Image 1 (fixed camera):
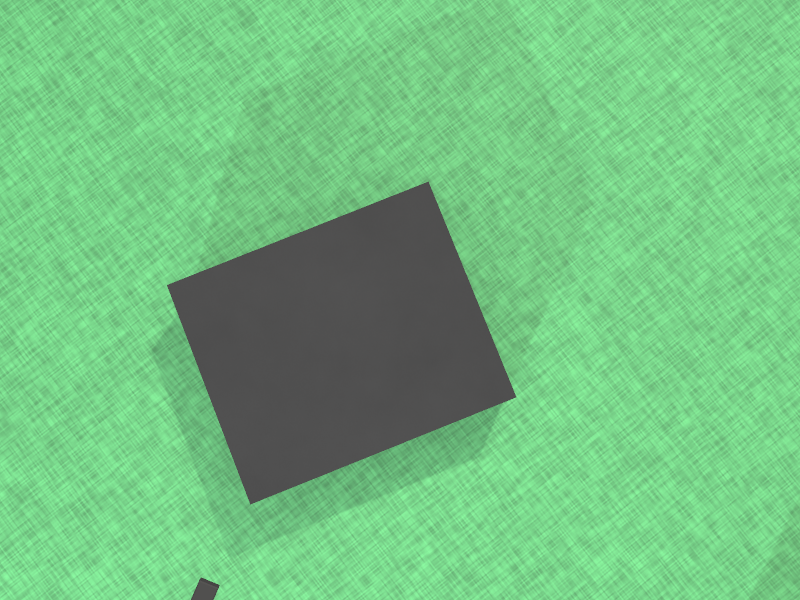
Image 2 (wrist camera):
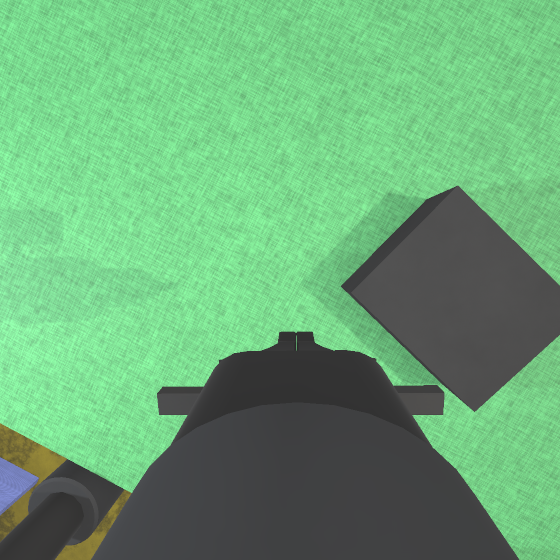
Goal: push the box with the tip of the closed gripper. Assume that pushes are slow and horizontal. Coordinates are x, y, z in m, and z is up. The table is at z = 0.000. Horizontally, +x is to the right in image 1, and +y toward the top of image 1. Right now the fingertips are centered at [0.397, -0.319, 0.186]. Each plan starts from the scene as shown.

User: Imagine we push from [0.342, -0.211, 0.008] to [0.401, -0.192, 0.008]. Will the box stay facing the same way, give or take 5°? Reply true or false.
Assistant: true

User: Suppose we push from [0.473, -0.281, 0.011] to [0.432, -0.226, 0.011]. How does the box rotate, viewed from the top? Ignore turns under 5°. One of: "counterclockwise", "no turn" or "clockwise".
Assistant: clockwise

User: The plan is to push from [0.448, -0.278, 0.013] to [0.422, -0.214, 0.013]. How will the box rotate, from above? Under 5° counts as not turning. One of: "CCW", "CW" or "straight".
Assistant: CW

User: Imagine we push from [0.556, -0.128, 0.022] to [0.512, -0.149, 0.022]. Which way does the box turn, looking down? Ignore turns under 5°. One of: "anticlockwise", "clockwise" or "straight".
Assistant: straight

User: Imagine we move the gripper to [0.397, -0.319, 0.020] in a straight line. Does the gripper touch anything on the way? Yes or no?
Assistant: No

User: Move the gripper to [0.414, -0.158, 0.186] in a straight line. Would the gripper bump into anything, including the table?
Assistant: No.
